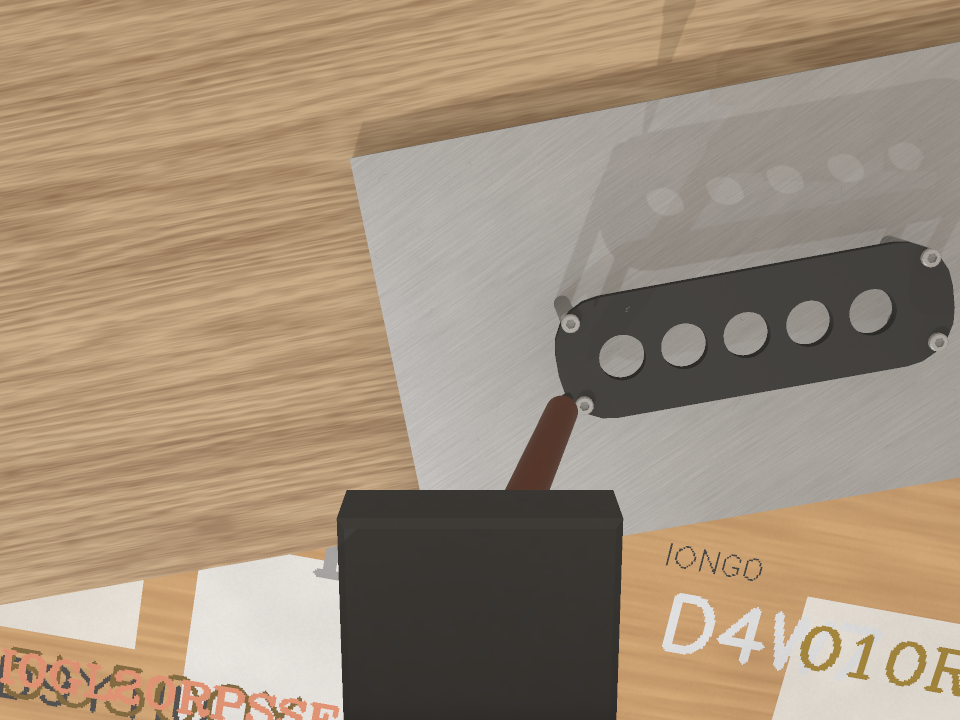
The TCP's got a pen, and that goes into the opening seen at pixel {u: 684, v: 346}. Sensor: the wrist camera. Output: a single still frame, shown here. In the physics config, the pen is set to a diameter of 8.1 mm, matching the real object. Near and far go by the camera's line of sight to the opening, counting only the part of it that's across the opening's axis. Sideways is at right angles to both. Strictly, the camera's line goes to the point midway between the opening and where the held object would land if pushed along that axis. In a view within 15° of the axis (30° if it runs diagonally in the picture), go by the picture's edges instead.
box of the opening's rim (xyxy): [661, 323, 708, 369]
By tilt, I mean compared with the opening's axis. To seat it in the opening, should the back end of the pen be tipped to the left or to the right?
right
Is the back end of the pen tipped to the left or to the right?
left
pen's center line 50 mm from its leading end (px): (544, 452)
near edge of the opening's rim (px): (673, 326)
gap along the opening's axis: 14.2 mm
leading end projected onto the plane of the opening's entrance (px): (565, 379)
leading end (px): (570, 392)
